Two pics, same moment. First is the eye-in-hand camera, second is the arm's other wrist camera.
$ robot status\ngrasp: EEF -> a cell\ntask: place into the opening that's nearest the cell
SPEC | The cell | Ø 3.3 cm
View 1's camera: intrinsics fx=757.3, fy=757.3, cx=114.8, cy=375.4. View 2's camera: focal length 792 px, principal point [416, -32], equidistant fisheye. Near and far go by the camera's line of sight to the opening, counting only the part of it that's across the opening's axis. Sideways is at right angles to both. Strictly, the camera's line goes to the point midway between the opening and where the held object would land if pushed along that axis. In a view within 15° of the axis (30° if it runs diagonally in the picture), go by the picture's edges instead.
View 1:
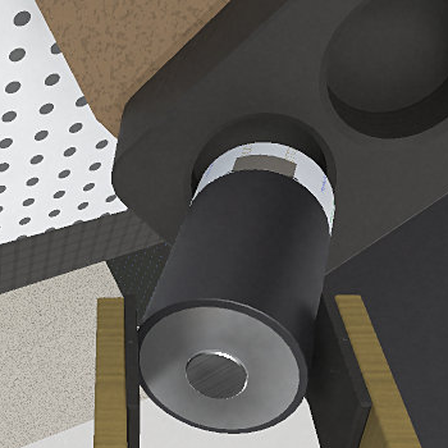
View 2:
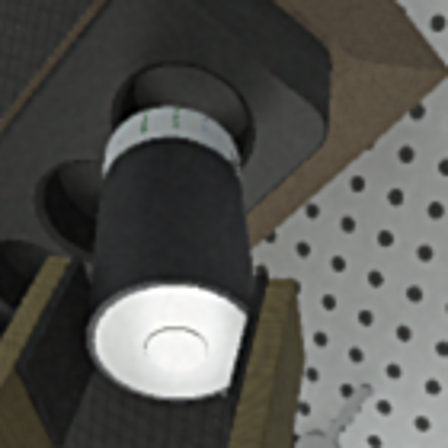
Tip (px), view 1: [263, 206]
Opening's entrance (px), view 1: [258, 185]
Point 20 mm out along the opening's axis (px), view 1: [263, 227]
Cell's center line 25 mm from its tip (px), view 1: [247, 264]
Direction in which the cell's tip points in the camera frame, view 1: [0.28, -0.66, 0.70]
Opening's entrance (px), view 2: [182, 128]
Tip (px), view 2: [172, 165]
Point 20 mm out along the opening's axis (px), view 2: [166, 172]
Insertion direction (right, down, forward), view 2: [-0.07, -0.35, 0.93]
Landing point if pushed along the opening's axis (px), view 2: [182, 135]
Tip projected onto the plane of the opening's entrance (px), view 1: [260, 178]

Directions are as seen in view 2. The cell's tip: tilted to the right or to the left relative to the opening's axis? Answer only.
Left

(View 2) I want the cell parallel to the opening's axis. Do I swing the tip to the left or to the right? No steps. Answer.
Right

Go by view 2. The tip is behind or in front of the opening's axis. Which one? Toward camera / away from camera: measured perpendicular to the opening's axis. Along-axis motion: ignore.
Behind

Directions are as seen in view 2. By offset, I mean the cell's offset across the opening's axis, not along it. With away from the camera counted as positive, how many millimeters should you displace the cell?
-2 mm

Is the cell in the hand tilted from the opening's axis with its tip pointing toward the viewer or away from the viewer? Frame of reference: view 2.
Away
